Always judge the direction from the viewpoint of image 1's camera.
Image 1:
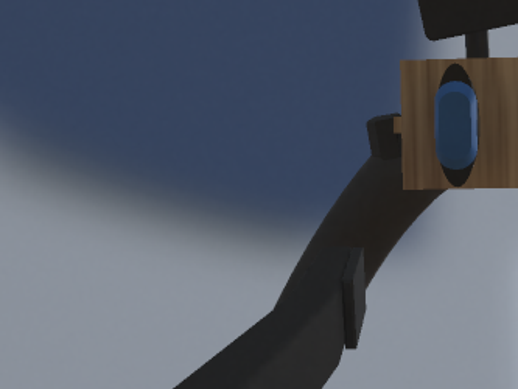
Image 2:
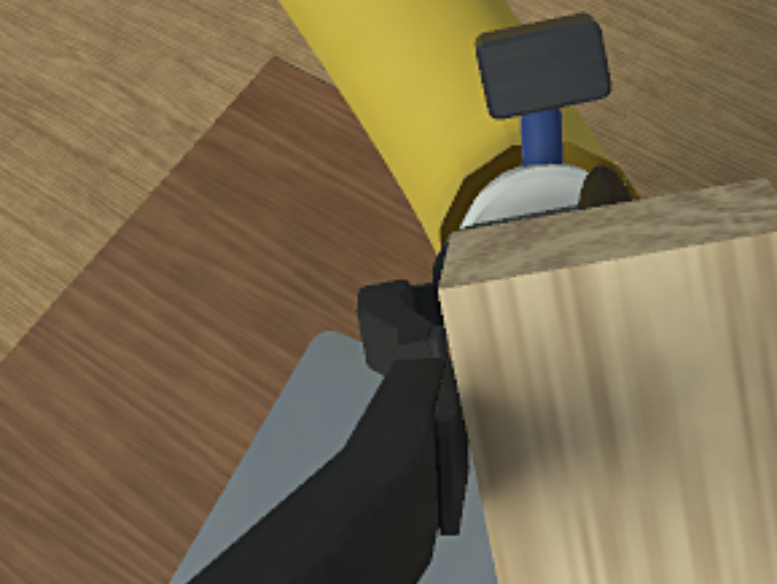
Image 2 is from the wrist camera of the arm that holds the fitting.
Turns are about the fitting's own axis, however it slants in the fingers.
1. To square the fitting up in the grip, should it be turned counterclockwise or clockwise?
counterclockwise
